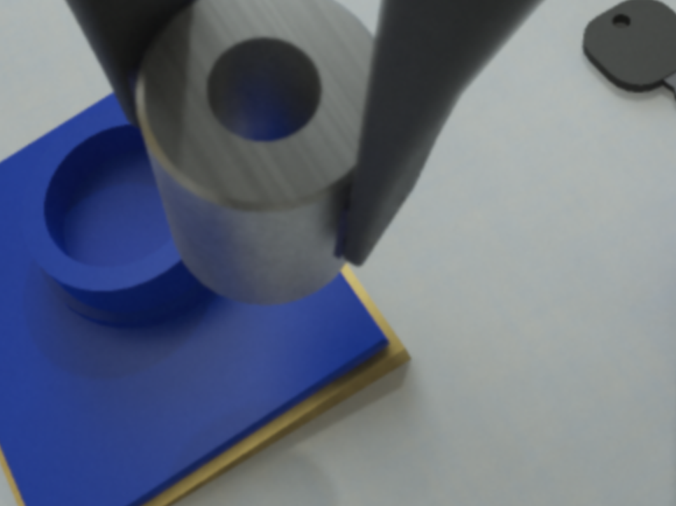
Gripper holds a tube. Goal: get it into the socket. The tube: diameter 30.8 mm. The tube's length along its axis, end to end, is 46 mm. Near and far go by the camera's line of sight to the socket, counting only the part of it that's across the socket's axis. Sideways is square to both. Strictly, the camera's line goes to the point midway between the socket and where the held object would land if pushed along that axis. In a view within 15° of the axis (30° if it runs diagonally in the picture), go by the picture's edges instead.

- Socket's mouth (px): [118, 193]
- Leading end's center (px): [265, 211]
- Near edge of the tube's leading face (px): [317, 291]
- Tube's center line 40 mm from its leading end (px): [264, 108]
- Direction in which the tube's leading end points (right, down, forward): [0.00, 0.36, 0.93]
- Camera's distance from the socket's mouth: 21.2 cm
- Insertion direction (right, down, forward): [0.23, 0.48, 0.85]
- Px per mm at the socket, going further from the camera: 4.2
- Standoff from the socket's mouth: 25 mm
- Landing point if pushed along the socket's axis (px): [298, 272]
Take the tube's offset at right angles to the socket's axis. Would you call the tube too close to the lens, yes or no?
Yes
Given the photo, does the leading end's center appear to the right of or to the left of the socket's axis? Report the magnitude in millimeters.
Right, 20 mm
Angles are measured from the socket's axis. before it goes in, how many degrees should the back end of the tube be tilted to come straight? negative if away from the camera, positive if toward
-14°
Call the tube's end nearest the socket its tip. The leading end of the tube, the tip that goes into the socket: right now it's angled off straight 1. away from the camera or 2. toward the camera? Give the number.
1
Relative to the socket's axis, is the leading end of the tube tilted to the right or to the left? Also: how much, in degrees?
Left, 7°
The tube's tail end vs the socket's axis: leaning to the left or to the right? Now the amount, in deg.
Right, 7°
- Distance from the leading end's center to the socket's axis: 41 mm
